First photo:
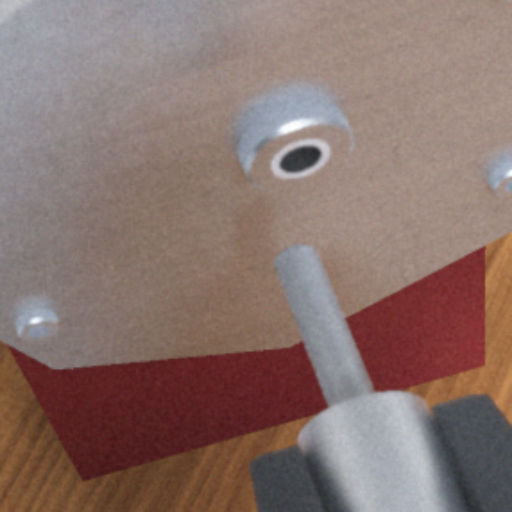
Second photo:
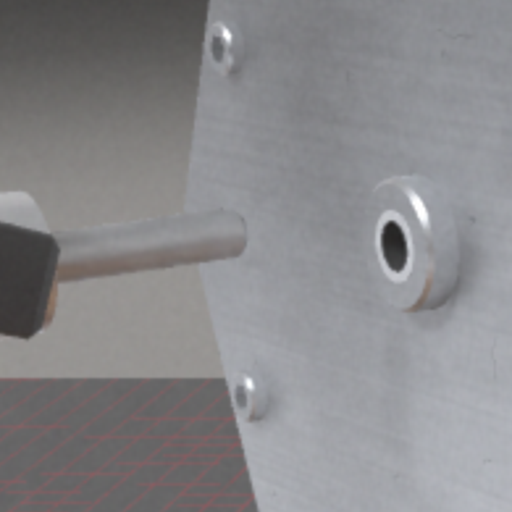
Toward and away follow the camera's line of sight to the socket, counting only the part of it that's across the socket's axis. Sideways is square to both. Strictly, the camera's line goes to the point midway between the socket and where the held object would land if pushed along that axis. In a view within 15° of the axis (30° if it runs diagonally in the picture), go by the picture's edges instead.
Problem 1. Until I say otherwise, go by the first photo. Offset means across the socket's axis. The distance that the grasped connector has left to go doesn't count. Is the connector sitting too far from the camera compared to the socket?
No

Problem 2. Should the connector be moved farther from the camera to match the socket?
Yes

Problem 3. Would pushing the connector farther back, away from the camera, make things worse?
No

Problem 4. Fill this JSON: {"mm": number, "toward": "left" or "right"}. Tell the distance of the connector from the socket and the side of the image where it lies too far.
{"mm": 4, "toward": "left"}

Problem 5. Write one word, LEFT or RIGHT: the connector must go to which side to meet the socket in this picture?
RIGHT
